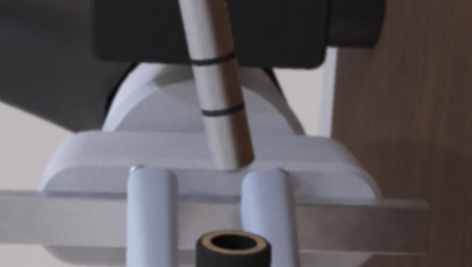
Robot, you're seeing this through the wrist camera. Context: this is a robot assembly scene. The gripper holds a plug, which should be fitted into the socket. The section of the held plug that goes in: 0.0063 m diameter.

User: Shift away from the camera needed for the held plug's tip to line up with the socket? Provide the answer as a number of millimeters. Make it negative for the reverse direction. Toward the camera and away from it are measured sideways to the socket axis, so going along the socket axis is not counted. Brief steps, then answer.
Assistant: Tip at (234, 167), socket at (233, 242)
Gap along the axis ≈ 10.5 mm
Pushed straight in, it lands at (232, 236)
Its miss has a component of 5.8 px farther from the camera
Scale that way ≈ 2.39 px/mm
Offset = 5.8 / 2.39 = 2.4 mm
Answer: -2.4

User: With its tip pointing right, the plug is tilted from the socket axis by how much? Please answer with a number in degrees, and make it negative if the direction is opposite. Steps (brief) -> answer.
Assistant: Tip at (234, 167)
20 mm back along its center line: (209, 36)
If it were straight, that would be at (238, 32)
The difference has a component of 29.2 px left
At about 7.01 px/mm, that's 29.2 / 7.01 = 4.2 mm
Its rear end leans asin(4.2 / 20) = 12° that way, so its tip points right
Answer: 12

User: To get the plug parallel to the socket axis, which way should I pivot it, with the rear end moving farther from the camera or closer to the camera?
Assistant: Farther

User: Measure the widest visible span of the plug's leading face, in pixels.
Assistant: 30

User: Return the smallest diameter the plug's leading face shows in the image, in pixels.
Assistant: 11

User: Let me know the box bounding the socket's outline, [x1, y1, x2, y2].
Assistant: [210, 233, 257, 251]

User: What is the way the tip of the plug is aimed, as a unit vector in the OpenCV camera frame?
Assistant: [0.20, 0.96, 0.19]

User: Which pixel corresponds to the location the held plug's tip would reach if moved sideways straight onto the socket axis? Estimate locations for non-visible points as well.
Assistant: (235, 172)
